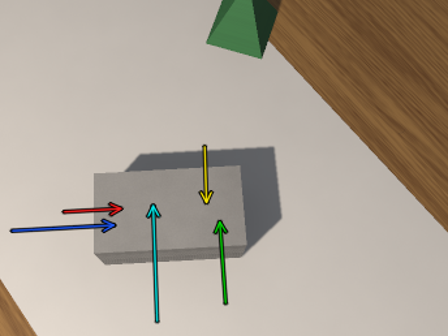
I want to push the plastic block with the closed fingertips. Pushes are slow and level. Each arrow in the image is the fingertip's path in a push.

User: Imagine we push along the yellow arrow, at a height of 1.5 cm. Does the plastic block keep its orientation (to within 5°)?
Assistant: No.

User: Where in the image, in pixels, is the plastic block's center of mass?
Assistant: (170, 216)

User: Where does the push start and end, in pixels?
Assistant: From (204, 146) to (206, 202)
